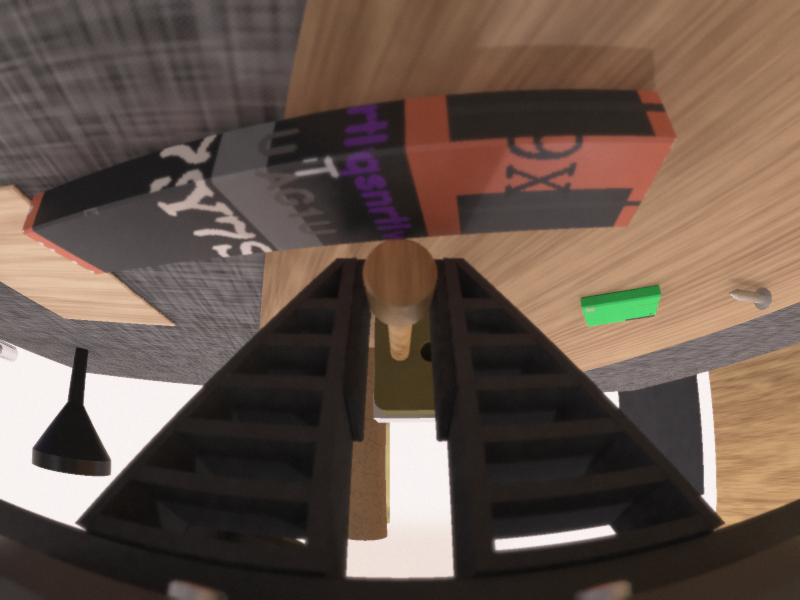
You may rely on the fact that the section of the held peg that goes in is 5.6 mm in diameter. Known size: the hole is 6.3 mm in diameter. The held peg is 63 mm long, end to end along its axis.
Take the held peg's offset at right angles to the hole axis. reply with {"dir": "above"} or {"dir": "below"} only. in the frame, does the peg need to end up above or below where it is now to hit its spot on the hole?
{"dir": "above"}

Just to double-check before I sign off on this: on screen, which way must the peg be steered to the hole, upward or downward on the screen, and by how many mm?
Upward, 1.2 mm

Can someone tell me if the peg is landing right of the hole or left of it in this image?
It's landing left of it.
